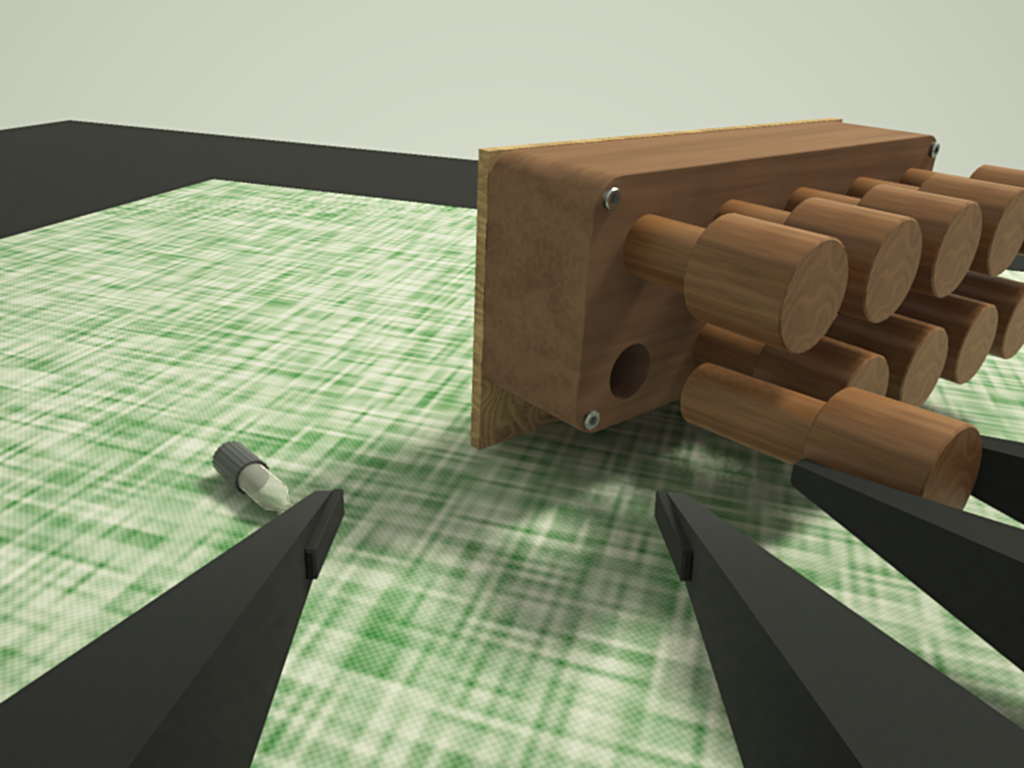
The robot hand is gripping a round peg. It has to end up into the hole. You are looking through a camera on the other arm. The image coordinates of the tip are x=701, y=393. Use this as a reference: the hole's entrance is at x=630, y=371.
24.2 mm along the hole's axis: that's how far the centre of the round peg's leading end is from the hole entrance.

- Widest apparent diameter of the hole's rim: 59 px
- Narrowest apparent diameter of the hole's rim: 35 px
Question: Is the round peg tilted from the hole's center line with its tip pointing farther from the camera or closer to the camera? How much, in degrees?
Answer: Farther, 3°
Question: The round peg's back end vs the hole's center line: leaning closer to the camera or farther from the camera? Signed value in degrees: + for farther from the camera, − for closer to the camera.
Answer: -3
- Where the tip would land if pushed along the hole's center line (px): x=633, y=363
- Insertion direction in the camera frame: [-0.65, -0.34, 0.68]
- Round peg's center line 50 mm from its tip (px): x=879, y=460
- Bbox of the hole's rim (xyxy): [609, 343, 650, 399]
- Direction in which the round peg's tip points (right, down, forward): [-0.63, -0.29, 0.72]
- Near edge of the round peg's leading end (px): x=684, y=385
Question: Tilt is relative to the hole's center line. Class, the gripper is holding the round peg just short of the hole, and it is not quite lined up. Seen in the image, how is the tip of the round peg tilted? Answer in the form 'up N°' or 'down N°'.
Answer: down 3°
